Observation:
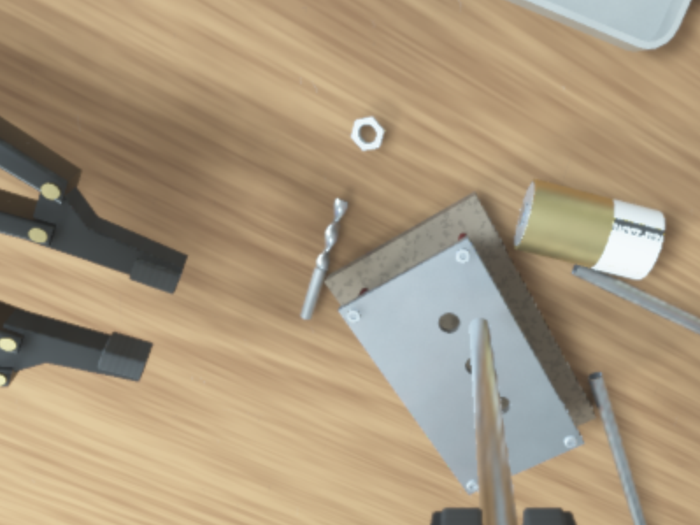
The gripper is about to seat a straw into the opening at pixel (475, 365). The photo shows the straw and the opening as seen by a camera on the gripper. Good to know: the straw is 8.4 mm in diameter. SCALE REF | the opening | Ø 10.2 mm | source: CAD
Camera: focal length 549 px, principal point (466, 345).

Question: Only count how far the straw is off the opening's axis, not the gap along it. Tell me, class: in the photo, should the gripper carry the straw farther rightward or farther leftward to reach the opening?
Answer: It should carry it farther leftward.

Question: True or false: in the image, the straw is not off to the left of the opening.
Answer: True

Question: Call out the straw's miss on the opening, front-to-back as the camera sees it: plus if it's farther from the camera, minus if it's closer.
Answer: -31 mm

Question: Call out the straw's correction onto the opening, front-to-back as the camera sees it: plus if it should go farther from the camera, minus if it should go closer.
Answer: +31 mm

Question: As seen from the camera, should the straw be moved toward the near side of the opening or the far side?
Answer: far
